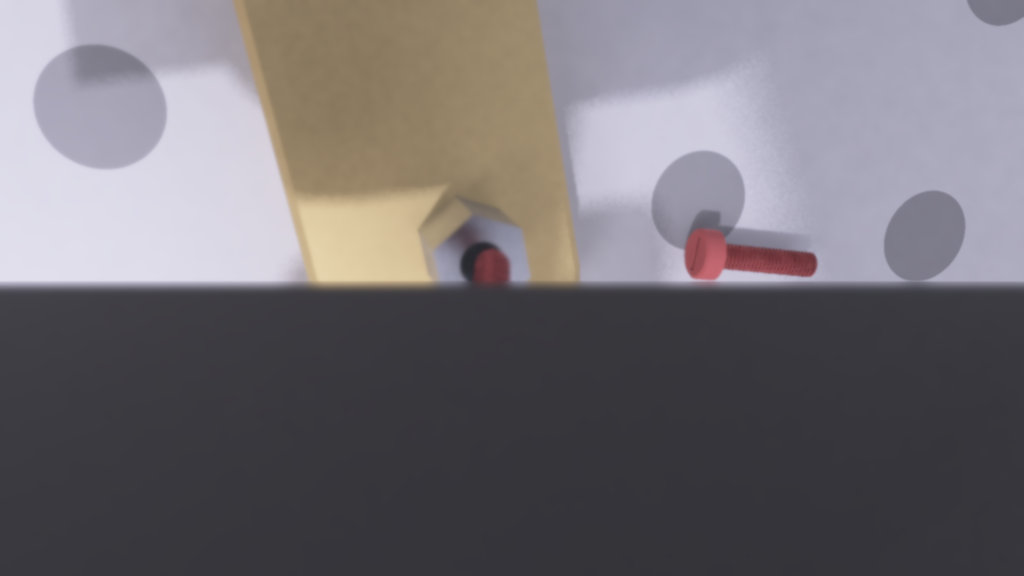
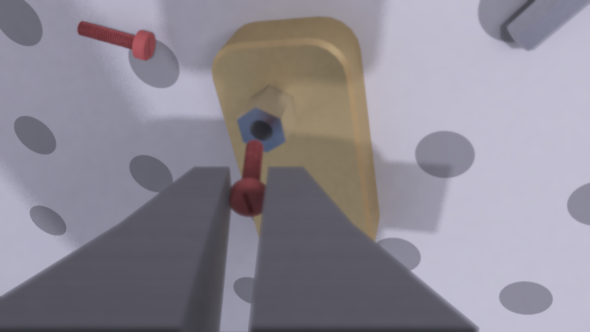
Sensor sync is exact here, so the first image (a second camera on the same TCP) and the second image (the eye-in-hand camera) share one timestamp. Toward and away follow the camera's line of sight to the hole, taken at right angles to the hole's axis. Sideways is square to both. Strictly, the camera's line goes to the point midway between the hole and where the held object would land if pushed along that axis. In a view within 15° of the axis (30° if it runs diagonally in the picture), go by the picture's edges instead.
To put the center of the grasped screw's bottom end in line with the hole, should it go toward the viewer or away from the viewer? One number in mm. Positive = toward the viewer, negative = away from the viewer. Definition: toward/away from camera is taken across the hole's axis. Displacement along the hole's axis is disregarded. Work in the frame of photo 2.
1

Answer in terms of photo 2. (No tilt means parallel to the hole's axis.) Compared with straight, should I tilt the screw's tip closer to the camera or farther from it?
Closer to the camera.

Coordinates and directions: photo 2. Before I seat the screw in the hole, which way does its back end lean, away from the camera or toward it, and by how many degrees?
Toward the camera, by 8.5 degrees.

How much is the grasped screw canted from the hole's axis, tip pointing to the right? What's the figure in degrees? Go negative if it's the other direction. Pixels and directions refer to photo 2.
-12.2

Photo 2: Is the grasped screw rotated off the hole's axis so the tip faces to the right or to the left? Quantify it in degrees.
left, 12.2 degrees
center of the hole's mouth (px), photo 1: (482,264)
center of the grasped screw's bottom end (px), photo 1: (493,265)
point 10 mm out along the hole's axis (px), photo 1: (503,290)
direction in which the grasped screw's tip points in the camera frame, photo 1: [0.00, -0.34, 0.94]
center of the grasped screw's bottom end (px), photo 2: (254,146)
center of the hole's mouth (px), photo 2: (261,130)
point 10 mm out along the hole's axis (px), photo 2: (247,155)
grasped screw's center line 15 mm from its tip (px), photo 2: (250,188)
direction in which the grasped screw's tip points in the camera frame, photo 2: [0.00, -0.58, 0.82]
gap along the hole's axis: 5 mm
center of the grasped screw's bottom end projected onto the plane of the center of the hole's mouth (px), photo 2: (261,135)
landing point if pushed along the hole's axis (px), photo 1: (483,254)

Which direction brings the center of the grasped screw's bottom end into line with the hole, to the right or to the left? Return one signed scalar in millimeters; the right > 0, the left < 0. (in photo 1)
0
